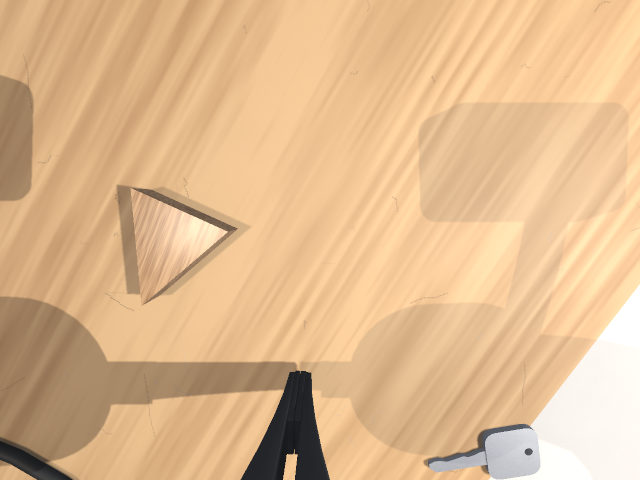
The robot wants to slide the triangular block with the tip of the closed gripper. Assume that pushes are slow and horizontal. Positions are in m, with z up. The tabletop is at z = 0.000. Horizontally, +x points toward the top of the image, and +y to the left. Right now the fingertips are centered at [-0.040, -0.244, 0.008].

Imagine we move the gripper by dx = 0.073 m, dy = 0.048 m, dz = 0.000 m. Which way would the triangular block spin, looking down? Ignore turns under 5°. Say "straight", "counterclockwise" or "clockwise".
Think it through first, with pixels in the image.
The push goes from [300, 384] to [192, 230].
In the image, it goes mostly up.
The center of mass is at [175, 240].
The push's line passes right of the center of mass.
Pushing up, right of the center of mass, turns it counterclockwise.
Answer: counterclockwise
